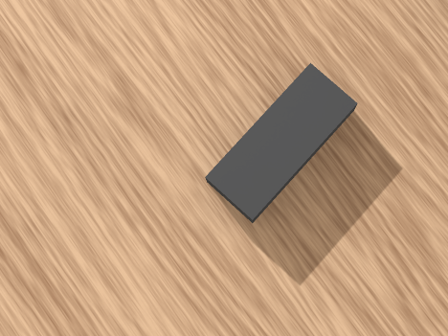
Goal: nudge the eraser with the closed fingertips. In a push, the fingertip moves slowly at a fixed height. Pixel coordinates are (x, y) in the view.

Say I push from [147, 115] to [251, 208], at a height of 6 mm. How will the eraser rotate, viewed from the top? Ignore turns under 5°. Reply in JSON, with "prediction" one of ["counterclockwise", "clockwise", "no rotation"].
{"prediction": "counterclockwise"}
